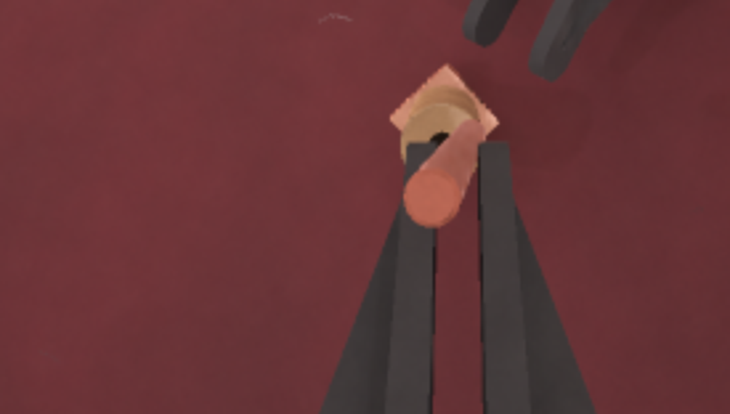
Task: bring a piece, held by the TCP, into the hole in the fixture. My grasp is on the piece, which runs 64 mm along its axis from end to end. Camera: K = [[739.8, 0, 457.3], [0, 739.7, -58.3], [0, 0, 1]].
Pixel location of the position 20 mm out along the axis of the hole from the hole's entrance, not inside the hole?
[439, 168]
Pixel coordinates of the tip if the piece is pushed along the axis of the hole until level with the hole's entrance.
[469, 109]
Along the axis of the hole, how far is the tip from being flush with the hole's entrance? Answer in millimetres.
Hard to tell from nearly end-on: roughly 14 to 31 mm. A look from the side would help.
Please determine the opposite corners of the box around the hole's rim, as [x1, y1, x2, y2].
[428, 132, 455, 159]
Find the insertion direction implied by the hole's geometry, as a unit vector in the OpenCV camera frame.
[0.00, 0.06, 1.00]
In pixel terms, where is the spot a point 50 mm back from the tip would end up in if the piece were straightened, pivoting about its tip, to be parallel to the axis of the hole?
[479, 224]
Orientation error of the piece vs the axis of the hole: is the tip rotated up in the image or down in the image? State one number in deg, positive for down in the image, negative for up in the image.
6
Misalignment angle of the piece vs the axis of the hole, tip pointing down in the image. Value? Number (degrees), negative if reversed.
6
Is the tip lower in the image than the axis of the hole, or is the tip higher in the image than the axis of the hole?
Higher
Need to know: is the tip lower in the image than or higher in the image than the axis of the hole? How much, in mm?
Higher, 7.6 mm
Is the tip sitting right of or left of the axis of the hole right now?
Right
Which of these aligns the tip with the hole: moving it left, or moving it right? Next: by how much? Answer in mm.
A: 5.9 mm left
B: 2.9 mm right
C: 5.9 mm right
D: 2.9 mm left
A
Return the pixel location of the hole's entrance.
[441, 145]
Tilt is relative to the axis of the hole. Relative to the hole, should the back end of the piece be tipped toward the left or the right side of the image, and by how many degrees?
Toward the right side, 4 degrees
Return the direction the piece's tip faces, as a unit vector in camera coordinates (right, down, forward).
[0.08, 0.16, 0.98]
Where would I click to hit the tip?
[471, 134]
